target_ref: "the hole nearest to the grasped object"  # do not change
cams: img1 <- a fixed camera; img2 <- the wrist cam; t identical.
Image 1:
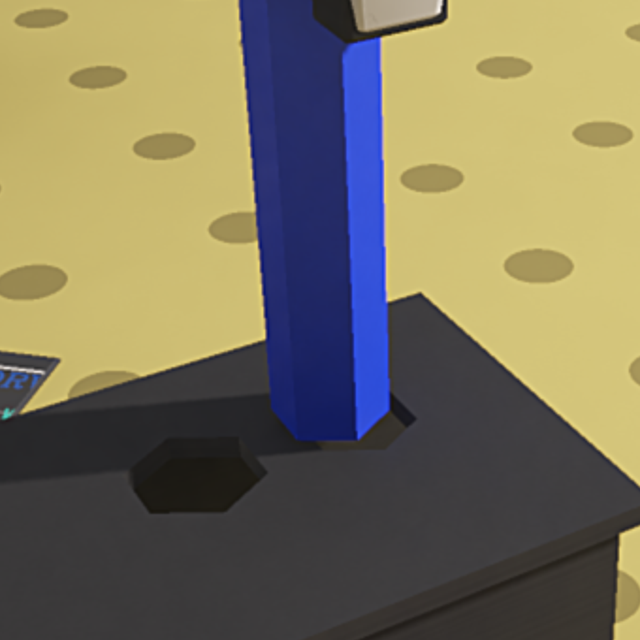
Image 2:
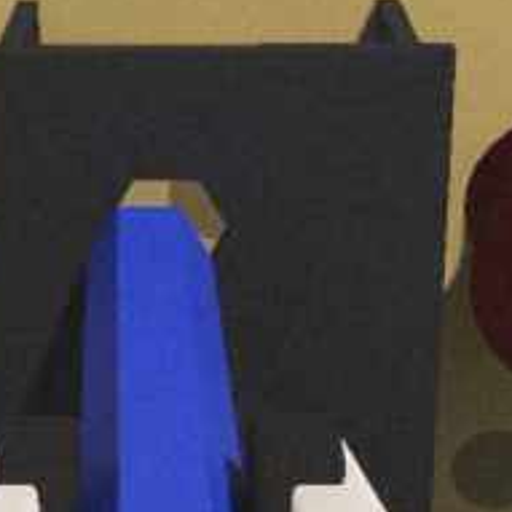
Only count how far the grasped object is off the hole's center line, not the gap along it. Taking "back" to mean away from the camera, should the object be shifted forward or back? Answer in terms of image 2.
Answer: forward
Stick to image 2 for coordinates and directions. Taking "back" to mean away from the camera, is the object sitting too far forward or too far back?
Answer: too far back
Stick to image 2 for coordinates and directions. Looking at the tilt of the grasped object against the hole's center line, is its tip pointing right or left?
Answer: left
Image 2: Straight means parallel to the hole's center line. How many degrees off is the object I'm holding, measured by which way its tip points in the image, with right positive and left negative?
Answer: -3°
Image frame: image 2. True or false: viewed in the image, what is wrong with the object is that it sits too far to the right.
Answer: False
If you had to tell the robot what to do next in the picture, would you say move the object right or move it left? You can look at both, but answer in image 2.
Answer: I'd say move it right.
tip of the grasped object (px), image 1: (330, 414)
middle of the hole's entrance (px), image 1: (357, 419)
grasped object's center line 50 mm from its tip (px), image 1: (311, 45)
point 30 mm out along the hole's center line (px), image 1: (342, 208)
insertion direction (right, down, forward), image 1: [0.00, 0.78, 0.62]
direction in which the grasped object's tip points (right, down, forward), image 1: [-0.03, 0.76, 0.65]
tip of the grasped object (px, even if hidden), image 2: (149, 253)
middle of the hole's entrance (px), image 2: (166, 231)
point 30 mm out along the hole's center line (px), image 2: (160, 339)
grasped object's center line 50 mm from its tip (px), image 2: (160, 462)
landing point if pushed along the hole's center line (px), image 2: (149, 251)
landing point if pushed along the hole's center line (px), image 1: (330, 417)
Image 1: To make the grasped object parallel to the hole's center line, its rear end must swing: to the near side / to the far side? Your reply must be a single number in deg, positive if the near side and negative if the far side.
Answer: -3
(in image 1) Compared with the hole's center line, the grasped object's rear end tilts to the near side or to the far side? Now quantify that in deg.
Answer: near side, 3°
